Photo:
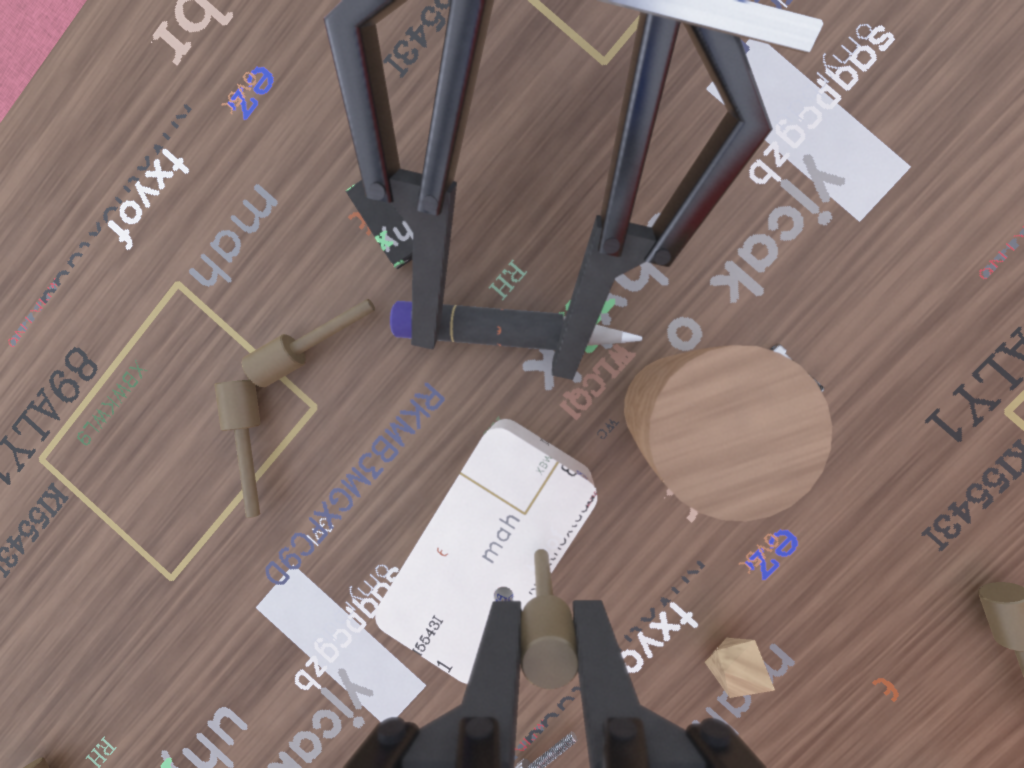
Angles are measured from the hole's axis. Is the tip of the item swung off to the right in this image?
No.
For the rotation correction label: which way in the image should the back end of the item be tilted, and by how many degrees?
Left, 4°
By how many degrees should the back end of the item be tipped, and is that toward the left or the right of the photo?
4°, toward the left.
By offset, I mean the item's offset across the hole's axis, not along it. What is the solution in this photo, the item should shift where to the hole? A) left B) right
A
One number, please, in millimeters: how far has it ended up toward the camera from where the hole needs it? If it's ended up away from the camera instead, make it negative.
+16.5 mm
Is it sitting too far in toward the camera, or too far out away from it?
Too far in toward the camera
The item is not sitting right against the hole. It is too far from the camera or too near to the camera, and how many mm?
Too near to the camera, by 16.5 mm.
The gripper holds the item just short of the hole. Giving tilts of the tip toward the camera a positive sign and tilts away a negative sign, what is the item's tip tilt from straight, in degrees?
+4°
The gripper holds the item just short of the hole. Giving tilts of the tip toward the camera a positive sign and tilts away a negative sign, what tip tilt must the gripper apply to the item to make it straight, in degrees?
-4°
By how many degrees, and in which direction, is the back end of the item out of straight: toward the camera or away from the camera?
4°, away from the camera
